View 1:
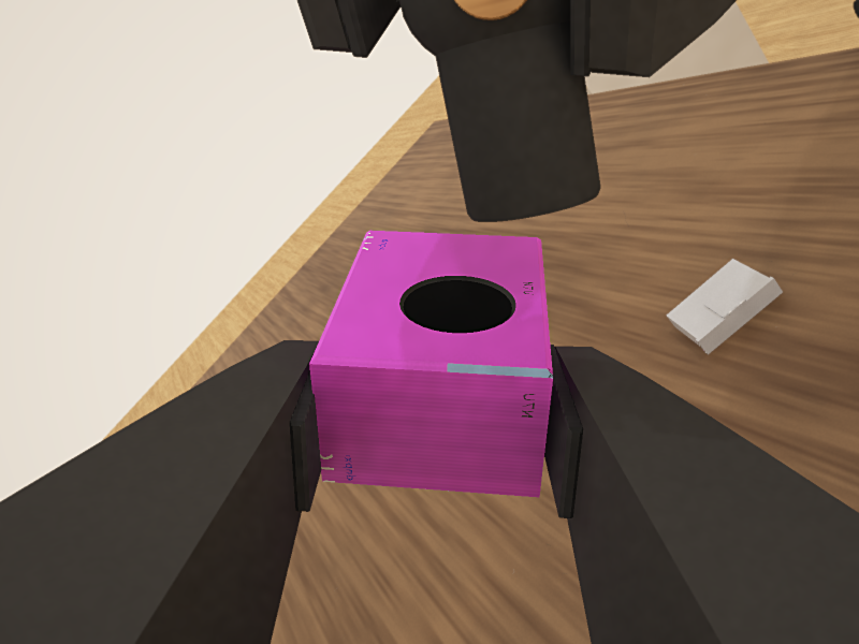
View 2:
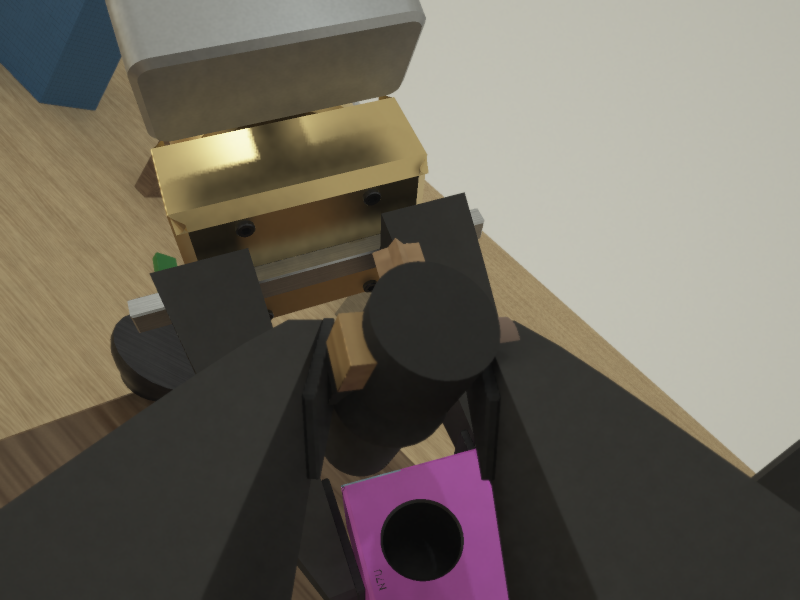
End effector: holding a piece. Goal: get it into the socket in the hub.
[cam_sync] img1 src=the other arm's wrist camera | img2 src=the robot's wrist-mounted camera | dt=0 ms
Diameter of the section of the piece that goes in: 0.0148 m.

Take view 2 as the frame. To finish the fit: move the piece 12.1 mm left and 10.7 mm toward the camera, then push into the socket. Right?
Not yet. That move goes the wrong way. Tilt the piece's rear end 16.7° left and 9.0° away from the camera, pivoting on its leading end. Move the piece 12.1 mm right and 10.7 mm toward the camera. Then slide it straight in.
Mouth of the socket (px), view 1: [457, 302]
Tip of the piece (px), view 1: [533, 205]
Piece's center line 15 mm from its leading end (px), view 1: [509, 64]
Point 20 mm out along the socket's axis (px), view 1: [460, 166]
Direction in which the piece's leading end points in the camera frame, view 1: [0.21, 0.93, 0.28]
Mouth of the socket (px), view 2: [422, 538]
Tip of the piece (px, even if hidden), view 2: [357, 438]
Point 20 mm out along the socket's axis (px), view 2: [425, 491]
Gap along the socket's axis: 20.4 mm
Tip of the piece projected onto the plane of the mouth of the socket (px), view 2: [361, 489]
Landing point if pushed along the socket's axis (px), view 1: [521, 358]
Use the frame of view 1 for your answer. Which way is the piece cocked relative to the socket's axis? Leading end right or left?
Right
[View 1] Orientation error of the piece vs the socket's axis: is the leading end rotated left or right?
Right
